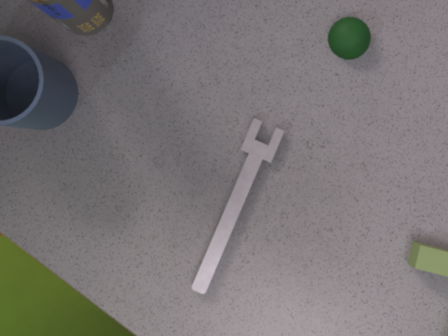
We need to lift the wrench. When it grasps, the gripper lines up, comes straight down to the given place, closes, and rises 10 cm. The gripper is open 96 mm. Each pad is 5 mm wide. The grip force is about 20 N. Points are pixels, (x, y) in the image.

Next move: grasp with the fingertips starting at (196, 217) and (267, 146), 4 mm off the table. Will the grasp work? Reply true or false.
false
